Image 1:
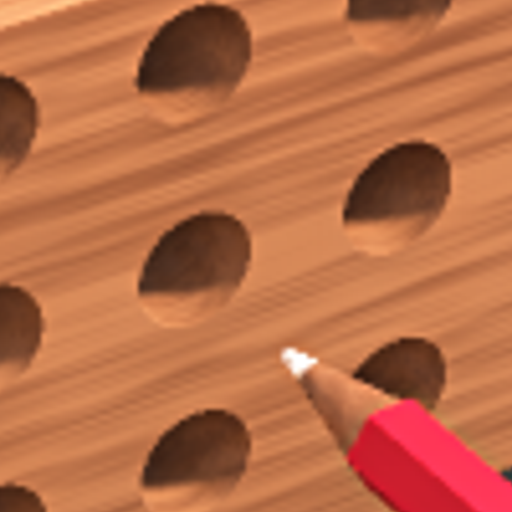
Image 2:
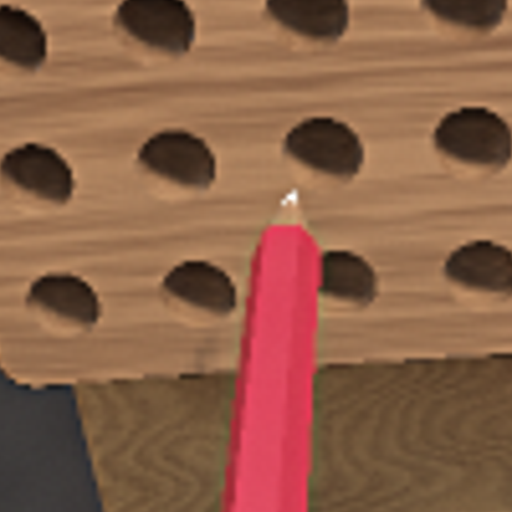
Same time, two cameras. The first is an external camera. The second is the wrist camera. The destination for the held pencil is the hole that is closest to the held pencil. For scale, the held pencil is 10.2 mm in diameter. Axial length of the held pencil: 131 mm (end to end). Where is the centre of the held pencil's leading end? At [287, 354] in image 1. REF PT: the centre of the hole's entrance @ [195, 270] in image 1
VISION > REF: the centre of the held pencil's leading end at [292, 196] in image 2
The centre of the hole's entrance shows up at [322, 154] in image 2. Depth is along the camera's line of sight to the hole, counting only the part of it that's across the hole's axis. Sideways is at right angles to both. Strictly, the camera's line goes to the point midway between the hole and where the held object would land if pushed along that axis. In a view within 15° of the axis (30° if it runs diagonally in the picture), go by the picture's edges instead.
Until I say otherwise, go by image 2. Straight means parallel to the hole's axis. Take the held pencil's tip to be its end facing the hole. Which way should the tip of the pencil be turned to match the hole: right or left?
Right

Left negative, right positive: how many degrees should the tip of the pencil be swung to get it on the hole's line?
3°

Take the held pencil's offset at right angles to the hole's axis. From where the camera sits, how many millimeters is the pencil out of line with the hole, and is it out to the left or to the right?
3 mm, to the left

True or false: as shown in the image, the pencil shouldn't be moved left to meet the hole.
True

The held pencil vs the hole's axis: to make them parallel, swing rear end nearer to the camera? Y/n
yes

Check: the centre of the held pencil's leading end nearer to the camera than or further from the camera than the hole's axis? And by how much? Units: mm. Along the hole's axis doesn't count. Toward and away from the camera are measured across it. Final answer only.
2 mm nearer
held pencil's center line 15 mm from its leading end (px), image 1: [375, 431]
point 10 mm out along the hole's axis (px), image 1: [246, 316]
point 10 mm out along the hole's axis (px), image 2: [317, 180]
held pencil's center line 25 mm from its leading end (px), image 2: [283, 280]
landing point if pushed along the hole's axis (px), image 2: [305, 138]
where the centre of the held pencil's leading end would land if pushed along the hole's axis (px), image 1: [174, 252]
